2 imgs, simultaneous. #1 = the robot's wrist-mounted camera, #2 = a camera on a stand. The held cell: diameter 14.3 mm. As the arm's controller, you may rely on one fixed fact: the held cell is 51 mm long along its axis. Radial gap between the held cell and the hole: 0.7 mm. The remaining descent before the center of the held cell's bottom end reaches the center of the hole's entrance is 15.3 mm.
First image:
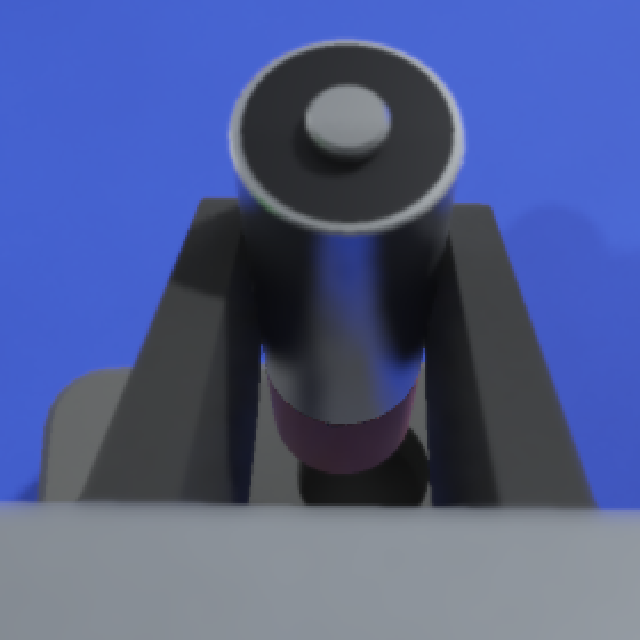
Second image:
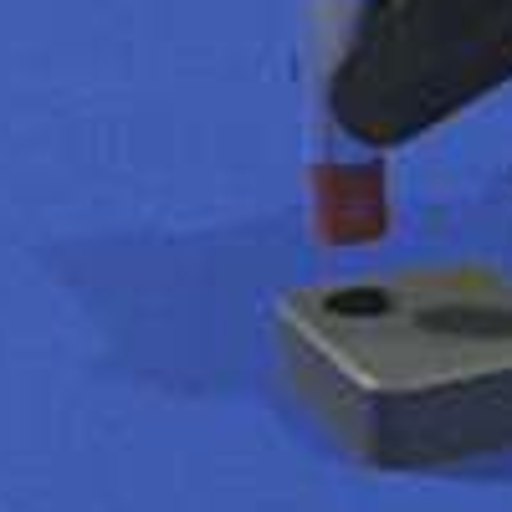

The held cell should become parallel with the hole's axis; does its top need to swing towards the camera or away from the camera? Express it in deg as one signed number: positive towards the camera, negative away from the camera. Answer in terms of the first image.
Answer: 2

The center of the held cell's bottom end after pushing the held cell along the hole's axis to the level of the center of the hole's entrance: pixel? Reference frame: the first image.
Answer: (341, 448)

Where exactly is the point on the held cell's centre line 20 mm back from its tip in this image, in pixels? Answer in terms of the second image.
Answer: (343, 130)

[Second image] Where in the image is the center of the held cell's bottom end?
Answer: (350, 232)

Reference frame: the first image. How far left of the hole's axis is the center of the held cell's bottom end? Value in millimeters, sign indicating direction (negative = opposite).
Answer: 2.7

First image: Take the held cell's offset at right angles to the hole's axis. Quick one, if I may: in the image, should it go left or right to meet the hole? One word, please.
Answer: right

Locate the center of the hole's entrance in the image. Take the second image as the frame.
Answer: (362, 302)

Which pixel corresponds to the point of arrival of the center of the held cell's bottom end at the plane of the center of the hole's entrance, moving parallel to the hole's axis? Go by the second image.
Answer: (353, 309)

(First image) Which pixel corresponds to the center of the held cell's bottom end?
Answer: (342, 408)

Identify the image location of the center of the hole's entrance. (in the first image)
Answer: (363, 471)

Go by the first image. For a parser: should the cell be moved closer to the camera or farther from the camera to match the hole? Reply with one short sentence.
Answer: It should be moved closer to the camera.

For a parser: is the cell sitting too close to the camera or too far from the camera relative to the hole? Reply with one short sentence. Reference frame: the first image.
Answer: It is too far from the camera.

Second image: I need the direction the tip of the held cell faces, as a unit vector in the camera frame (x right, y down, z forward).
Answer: [0.04, 0.93, 0.37]

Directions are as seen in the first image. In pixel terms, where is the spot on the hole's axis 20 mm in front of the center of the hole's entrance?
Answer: (368, 420)

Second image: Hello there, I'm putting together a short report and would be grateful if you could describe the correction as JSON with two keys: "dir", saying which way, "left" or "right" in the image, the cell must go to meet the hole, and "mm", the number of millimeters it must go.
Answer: {"dir": "right", "mm": 1.7}

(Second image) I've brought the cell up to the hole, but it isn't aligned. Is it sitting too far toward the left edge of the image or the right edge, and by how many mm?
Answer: The left edge, 1.7 mm
